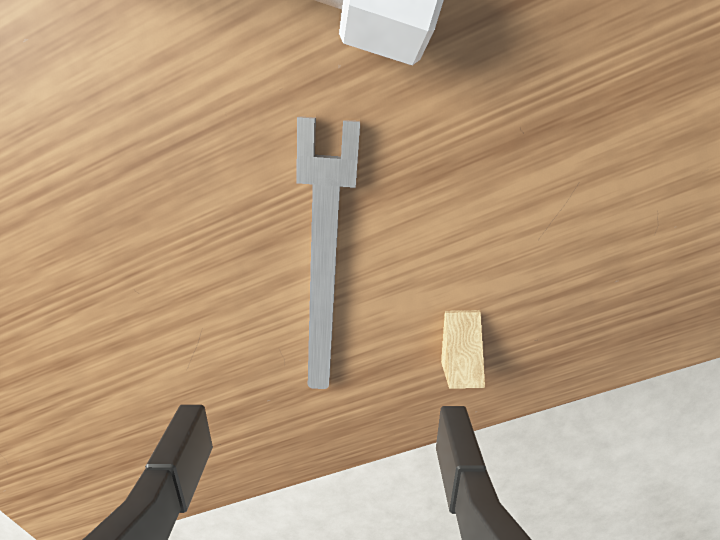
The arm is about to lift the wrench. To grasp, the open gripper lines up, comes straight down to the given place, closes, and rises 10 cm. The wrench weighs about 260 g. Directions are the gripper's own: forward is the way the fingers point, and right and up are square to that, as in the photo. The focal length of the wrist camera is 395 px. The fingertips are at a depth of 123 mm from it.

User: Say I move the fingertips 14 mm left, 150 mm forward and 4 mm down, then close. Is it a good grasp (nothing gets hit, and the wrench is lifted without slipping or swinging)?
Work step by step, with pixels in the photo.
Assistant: Open fingertips: (267, 254) and (374, 255)
Their height above the table: 3 mm
Way in: clear.
The fingers overlap it by 7 mm from their tips.
Width at the pads: 16 mm
Once gripped, the pads press on it head-on.
Weight: about 260 g
Center of mass: (323, 259), 3 mm horizontally from the middle of where it's gripped
The pads can hold that.
Answer: Yes.

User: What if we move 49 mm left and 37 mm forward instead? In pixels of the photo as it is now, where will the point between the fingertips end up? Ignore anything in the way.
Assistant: (206, 354)

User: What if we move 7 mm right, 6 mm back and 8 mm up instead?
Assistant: (347, 423)

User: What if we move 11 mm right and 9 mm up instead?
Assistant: (358, 405)

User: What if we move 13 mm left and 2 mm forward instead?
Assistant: (284, 422)

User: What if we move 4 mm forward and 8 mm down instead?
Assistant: (325, 434)

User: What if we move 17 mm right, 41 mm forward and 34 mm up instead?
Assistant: (374, 271)
